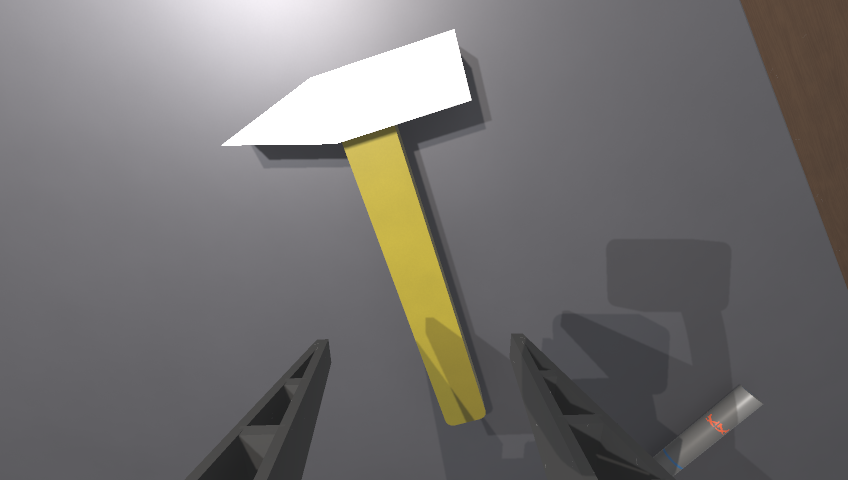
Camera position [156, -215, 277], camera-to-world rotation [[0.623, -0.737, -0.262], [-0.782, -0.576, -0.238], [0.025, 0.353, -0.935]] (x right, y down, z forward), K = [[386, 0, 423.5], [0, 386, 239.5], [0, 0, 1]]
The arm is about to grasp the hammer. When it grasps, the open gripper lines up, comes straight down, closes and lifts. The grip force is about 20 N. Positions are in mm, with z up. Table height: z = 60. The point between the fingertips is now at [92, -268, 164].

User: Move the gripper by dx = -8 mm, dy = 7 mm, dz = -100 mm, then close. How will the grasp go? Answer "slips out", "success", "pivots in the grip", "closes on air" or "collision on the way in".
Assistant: pivots in the grip

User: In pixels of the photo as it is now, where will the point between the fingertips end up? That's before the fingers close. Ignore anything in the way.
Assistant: [400, 248]
